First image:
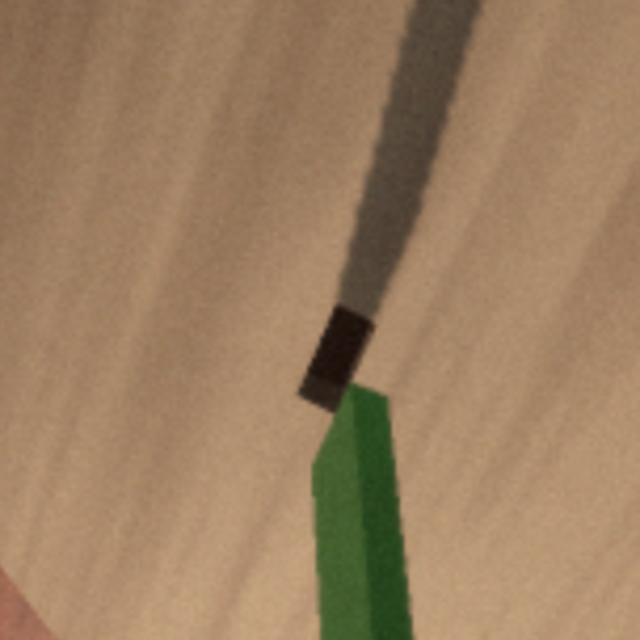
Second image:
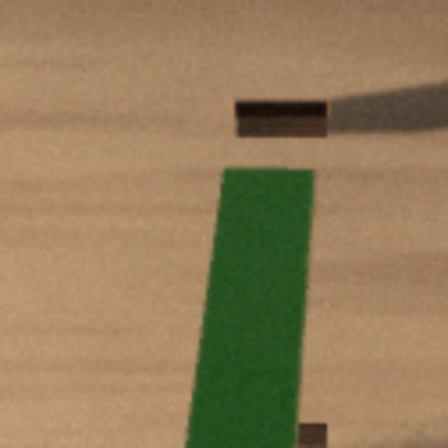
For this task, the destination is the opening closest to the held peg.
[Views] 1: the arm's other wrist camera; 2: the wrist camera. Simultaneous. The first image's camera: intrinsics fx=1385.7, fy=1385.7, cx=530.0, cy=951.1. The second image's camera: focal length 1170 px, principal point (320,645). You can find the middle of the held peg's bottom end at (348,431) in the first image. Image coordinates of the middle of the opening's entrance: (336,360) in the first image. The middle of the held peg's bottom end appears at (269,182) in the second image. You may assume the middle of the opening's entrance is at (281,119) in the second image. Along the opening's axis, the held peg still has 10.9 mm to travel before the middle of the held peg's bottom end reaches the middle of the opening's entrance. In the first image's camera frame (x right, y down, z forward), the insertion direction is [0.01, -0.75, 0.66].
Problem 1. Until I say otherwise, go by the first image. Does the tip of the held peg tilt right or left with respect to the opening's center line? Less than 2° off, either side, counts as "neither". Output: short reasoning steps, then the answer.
Tip at (348,431)
30 mm back along its center line: (363,617)
If it were straight, that would be at (317,588)
The difference has a component of 51.8 px right
At about 10.38 px/mm, that's 51.8 / 10.38 = 5.0 mm
Its tail end leans asin(5.0 / 30) = 10° that way, so its tip points left
So: left
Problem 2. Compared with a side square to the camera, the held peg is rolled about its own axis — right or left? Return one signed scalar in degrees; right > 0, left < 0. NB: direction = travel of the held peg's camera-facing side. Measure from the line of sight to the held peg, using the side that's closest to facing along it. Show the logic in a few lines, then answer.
Across its tip, its midline runs from (330,424) to (367,438)
Square to the camera, that would run from (329,432) to (368,431)
So it's rolled about 27° right
So: 27
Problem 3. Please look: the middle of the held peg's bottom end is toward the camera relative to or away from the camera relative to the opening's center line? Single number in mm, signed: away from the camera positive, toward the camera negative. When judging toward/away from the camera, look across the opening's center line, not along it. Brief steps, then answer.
The first image: tip at (348,431), opening at (336,360)
The second image: tip at (269,182), opening at (281,119)
Let g be the gap along the axis, d the offset away from the first image's camera, and s the offset to the right in the first image
s ≈ 3.0 mm
In the first image it looks 6.7 mm out along the axis: 0.45 g + 0.89 d - 0.02 s = 6.7
In the second image it looks -1.1 mm across the axis (right is positive): -0.96 d + 0.27 s = -1.1
Solving: g = 11.1 mm, d = 2.0 mm
So: 2.0
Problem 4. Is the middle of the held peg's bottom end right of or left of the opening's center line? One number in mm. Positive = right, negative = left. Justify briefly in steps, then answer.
Tip at (348,431), opening at (336,360)
Gap along the axis ≈ 10.9 mm
Pushed straight in, it lands at (358,384)
Its miss has a component of 26.8 px right
Scale that way ≈ 8.88 px/mm
Offset = 26.8 / 8.88 = 3.0 mm
So: 3.0
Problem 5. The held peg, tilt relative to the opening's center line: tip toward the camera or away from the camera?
toward
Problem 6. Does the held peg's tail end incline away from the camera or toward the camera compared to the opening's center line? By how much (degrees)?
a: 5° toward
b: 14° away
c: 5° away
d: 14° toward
c
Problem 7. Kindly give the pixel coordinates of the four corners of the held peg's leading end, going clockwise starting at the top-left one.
(350,381), (388,396), (346,479), (311,466)
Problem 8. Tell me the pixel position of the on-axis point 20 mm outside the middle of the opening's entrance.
(315,450)
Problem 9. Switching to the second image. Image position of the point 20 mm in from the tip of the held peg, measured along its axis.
(258,288)
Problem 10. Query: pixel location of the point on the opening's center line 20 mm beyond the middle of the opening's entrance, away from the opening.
(278,192)
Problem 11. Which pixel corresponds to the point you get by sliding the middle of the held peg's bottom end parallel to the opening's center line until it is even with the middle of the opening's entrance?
(272,144)
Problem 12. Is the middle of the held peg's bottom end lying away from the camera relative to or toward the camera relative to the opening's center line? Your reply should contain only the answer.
away
